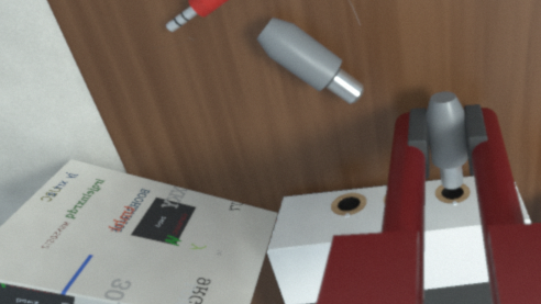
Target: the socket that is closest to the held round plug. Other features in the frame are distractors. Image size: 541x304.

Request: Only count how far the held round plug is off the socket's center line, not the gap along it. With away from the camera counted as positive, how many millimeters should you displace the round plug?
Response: 2.8 mm
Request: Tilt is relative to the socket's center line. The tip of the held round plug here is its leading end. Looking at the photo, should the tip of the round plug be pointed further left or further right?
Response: It should be pointed further left.
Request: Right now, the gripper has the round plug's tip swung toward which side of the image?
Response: Right
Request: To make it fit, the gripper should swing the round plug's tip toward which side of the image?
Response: Left
